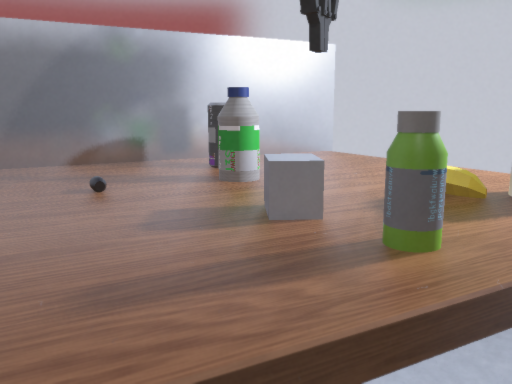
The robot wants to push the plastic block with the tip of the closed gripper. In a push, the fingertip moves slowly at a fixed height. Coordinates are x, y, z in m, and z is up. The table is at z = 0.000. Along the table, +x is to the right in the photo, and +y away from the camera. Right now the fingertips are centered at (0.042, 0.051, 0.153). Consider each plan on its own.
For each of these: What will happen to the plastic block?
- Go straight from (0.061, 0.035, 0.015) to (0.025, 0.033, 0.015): It slides, and turns counterclockwise by about 10° (seen from above).
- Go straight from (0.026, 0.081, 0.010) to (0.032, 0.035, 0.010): It slides, and turns clockwise by about 20° (seen from above).
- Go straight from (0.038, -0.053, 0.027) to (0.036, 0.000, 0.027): It slides, and turns counterclockwise by about 30° (seen from above).
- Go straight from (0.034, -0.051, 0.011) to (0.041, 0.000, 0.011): It slides, and turns counterclockwise by about 45° (seen from above).
